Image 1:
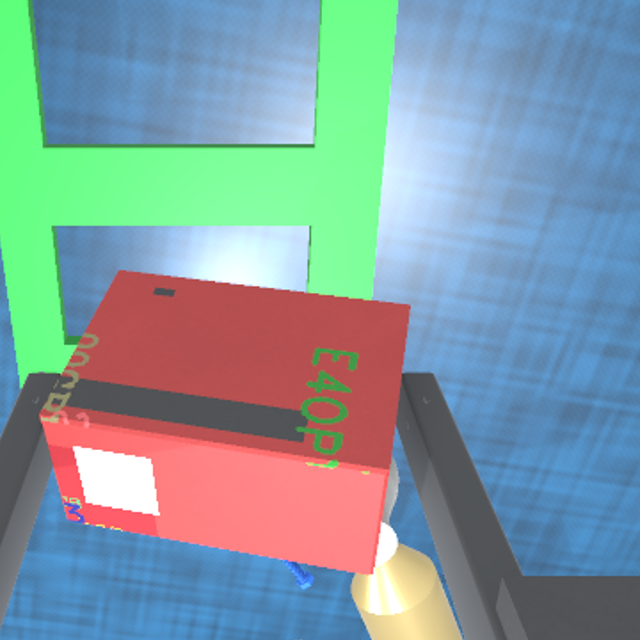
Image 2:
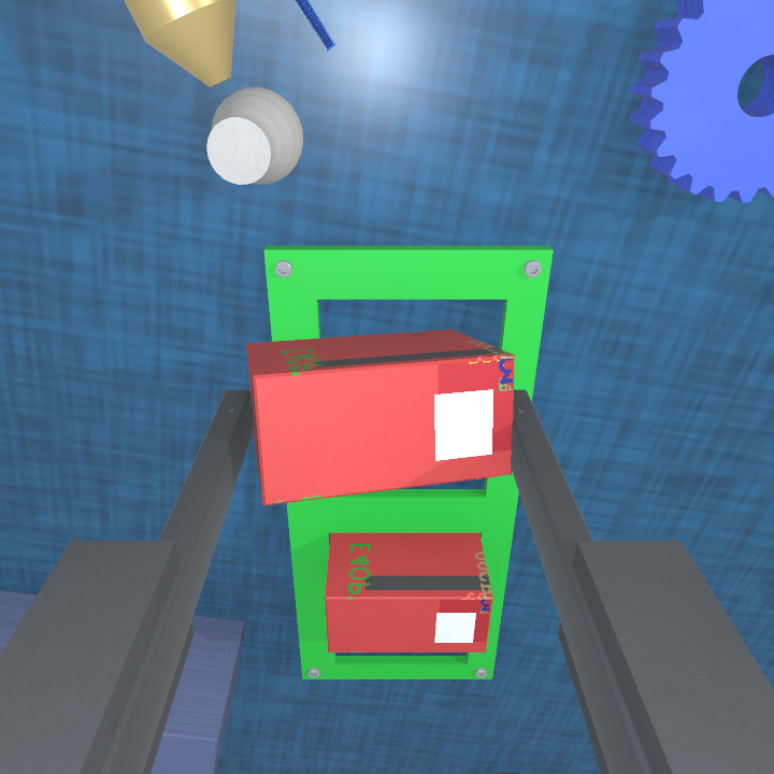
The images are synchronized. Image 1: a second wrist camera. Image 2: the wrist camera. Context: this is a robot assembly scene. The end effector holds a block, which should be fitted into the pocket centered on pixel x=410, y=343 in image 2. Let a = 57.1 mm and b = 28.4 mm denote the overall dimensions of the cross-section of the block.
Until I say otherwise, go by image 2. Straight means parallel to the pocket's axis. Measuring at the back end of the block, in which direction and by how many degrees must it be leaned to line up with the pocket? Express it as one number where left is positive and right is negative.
+14°
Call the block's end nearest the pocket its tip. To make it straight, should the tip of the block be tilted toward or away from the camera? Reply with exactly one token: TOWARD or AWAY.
TOWARD
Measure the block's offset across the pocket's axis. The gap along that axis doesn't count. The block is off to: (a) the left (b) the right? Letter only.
a
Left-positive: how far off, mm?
17 mm
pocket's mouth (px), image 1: (183, 287)
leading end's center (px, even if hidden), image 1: (261, 340)
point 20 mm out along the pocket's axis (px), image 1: (178, 324)
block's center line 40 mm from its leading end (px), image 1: (212, 492)
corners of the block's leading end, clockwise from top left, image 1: (123, 270), (407, 304), (392, 406), (137, 370)
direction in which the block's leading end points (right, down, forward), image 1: [0.23, -0.67, 0.70]
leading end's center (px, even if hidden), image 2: (354, 386)
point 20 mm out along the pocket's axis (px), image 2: (414, 372)
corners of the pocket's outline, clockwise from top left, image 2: (317, 299), (507, 299), (498, 384), (321, 384)
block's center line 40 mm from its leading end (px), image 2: (390, 427)
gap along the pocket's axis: 28 mm
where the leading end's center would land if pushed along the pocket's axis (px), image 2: (356, 343)
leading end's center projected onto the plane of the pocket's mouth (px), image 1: (257, 287)
